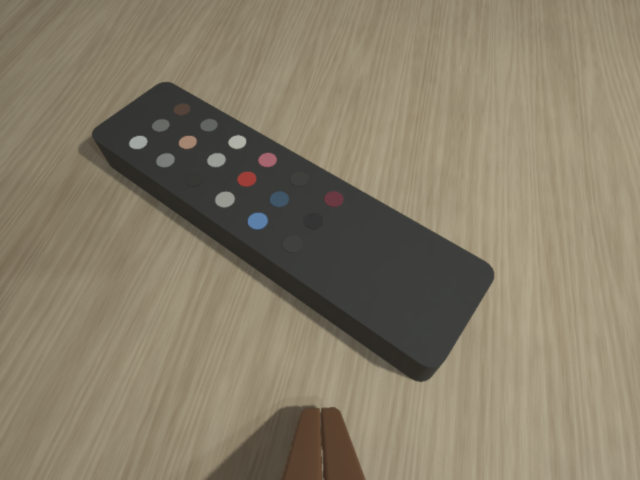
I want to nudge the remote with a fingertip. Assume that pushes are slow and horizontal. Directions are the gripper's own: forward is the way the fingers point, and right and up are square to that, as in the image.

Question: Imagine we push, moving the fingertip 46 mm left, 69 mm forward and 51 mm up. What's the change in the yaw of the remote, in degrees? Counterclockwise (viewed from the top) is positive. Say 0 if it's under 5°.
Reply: -8

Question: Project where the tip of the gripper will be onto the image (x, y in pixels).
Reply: (197, 193)

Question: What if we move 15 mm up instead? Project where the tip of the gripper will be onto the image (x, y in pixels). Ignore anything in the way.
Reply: (320, 372)

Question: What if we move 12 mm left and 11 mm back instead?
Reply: (279, 444)

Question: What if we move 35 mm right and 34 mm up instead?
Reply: (443, 312)
